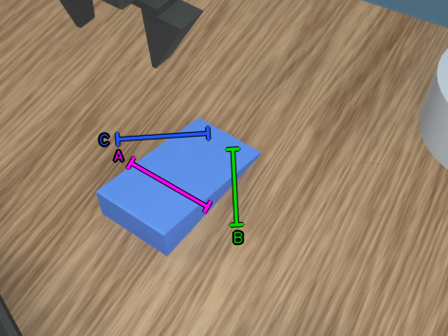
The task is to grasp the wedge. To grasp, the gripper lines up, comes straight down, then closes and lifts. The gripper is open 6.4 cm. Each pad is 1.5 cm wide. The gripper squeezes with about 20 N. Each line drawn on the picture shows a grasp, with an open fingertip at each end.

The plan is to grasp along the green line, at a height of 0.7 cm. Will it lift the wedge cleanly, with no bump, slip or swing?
No
